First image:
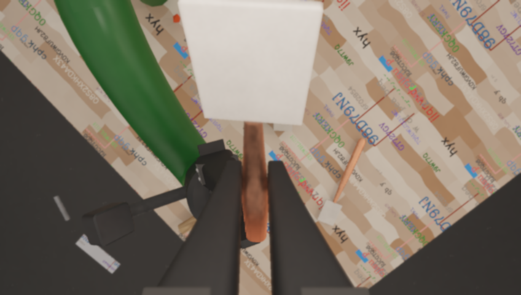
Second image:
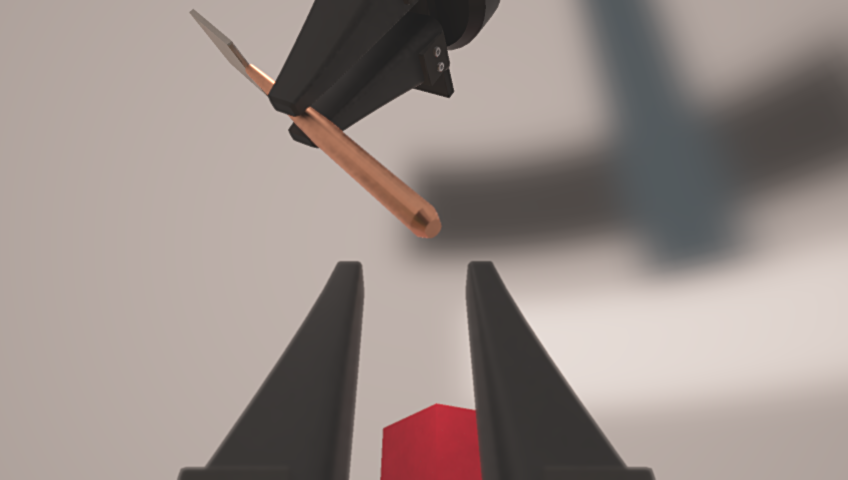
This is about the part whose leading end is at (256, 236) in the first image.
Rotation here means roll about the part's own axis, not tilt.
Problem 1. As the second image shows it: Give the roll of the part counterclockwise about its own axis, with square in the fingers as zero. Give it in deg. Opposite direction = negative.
6
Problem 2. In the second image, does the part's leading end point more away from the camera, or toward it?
Toward
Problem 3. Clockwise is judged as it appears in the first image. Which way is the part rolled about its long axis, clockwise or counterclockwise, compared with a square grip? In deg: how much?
Clockwise, 6°
